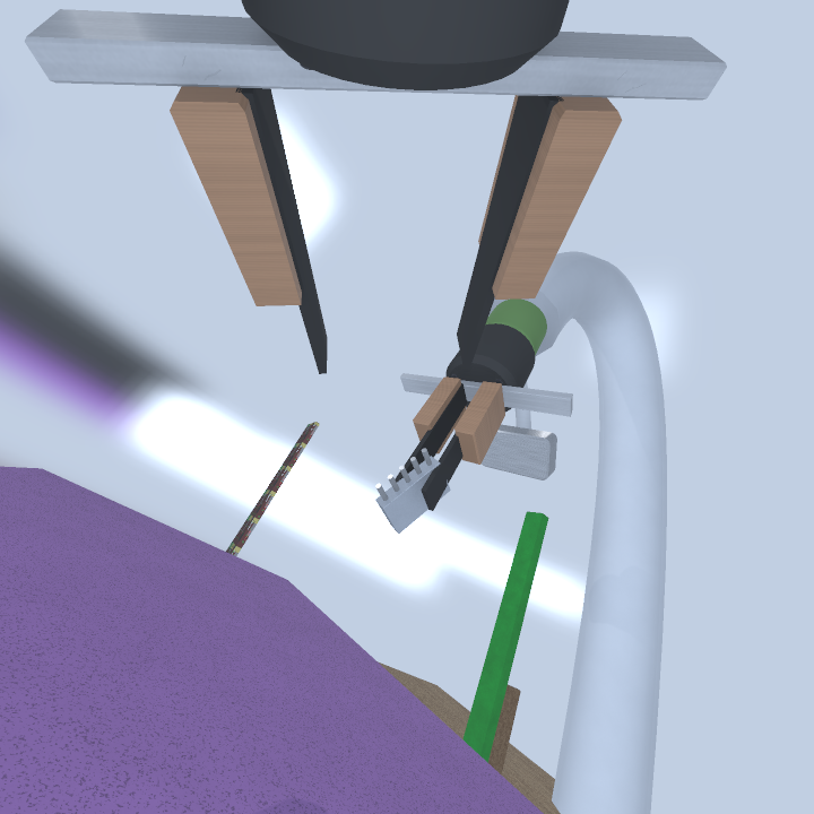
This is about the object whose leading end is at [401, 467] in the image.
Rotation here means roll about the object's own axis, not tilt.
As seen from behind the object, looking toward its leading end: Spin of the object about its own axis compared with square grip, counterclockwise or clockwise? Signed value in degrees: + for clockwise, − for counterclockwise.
-23
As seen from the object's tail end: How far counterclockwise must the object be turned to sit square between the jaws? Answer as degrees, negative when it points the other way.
-23
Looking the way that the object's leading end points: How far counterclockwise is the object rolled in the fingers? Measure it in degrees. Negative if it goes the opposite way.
23
